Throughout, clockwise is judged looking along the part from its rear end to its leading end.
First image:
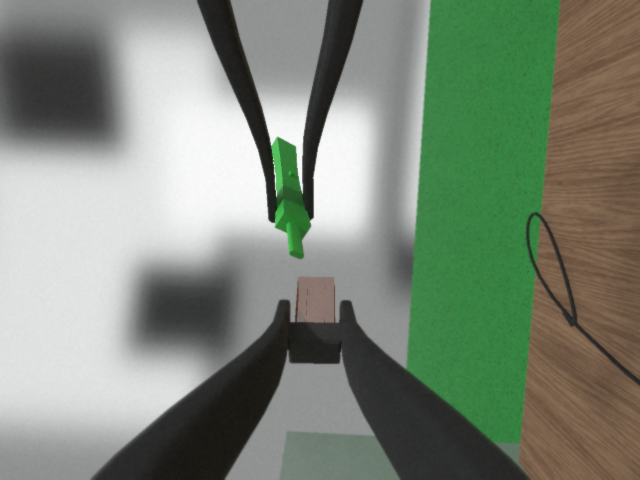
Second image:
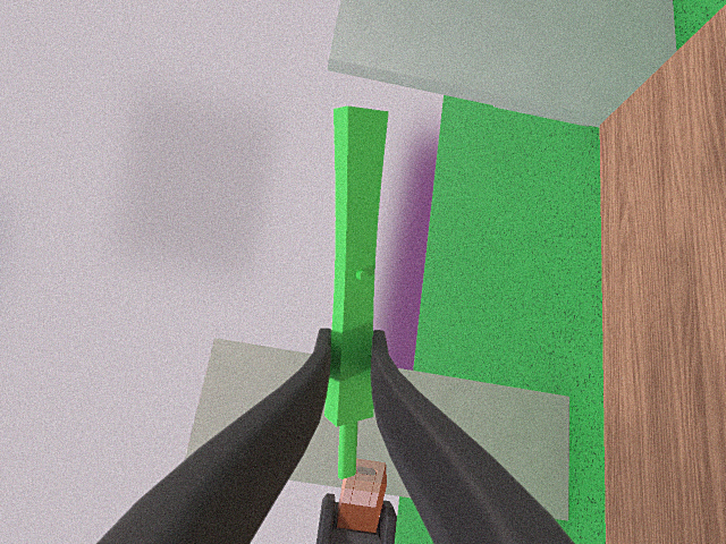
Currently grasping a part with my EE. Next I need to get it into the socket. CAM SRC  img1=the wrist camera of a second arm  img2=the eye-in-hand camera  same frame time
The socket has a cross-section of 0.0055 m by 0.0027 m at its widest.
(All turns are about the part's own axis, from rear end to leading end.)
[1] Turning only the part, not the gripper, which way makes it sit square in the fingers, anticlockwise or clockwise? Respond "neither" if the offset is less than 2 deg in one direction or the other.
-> clockwise
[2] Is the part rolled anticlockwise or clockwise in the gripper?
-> anticlockwise
